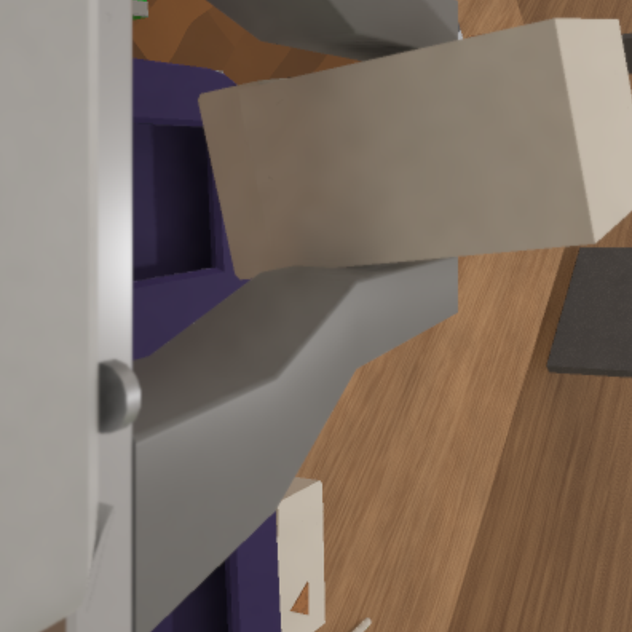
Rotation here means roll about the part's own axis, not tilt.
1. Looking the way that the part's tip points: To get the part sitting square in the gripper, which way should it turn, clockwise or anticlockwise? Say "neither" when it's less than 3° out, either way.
clockwise
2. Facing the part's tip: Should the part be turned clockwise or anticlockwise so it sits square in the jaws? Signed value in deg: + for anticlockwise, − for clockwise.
9
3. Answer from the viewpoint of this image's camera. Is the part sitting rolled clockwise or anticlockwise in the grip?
anticlockwise
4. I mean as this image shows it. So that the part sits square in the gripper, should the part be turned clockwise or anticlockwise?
clockwise
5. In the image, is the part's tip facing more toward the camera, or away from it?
away
